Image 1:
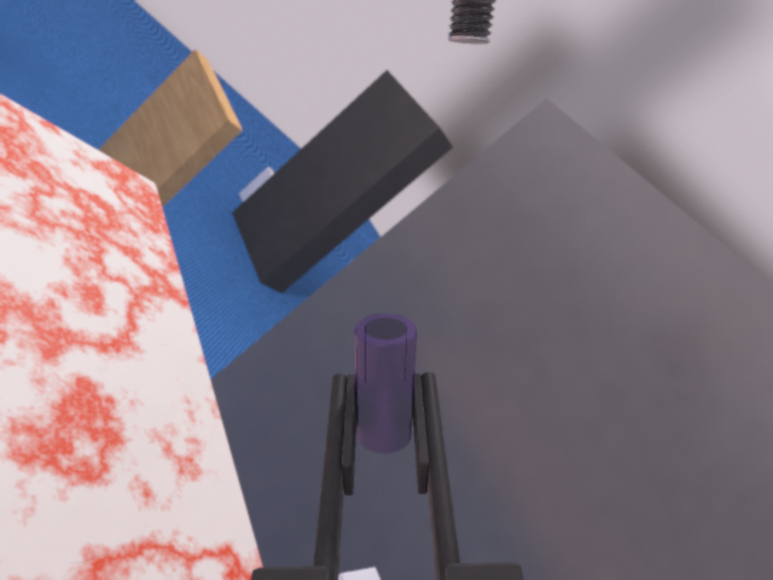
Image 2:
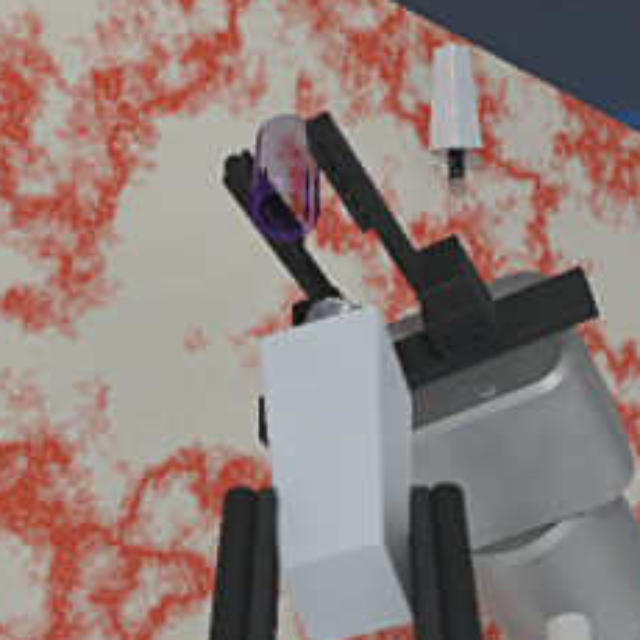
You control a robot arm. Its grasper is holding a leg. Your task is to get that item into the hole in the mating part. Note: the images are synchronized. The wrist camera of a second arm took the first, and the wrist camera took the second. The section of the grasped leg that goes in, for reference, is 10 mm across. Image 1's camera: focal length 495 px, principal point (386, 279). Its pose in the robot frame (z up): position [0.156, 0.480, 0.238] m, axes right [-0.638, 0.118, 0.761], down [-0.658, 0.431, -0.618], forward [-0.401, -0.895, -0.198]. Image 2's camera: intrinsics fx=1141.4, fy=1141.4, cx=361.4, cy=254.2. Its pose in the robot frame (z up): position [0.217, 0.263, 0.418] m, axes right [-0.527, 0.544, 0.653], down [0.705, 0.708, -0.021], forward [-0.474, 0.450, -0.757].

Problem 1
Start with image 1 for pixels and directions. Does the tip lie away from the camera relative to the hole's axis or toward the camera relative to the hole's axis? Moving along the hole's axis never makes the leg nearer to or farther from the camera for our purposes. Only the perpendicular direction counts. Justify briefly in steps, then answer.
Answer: Image 1: tip at (468, 41), hole at (385, 328)
Image 2: tip at (334, 321), hole at (283, 211)
Let g be the gap along the axis, d the offset away from image 1's camera, and s the offset to the right in image 1
s ≈ 16.8 mm
In image 1 it looks 65.1 mm out along the axis: 0.86 g + 0.52 d - 0.04 s = 65.1
In image 2 it looks 18.5 mm out along the axis: 0.49 g - 0.78 d - 0.39 s = 18.5
Solving: g = 69.5 mm, d = 11.5 mm
Answer: away
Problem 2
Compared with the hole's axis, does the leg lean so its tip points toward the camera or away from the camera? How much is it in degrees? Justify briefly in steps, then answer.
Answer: If it were straight, the leg would be seen about 90° from end-on
It's seen about 95° from end-on
Its back end leans 95 - 90 = 5° away from the camera, so its tip points toward the camera
Answer: toward, 5°
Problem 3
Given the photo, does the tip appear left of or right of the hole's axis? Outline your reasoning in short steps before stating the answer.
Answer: Tip at (468, 41), hole at (385, 328)
Gap along the axis ≈ 69.9 mm
Pushed straight in, it lands at (447, 310)
Its miss has a component of 60.4 px right
Scale that way ≈ 3.59 px/mm
Offset = 60.4 / 3.59 = 16.8 mm
Answer: right
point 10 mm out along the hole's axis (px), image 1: (386, 295)
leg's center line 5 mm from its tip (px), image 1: (471, 17)
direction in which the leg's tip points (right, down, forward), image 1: [-0.07, 0.93, 0.36]
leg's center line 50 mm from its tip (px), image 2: (342, 501)
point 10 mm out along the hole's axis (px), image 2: (282, 233)
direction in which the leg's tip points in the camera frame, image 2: [-0.04, -0.43, 0.90]
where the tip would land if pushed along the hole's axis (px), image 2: (331, 145)
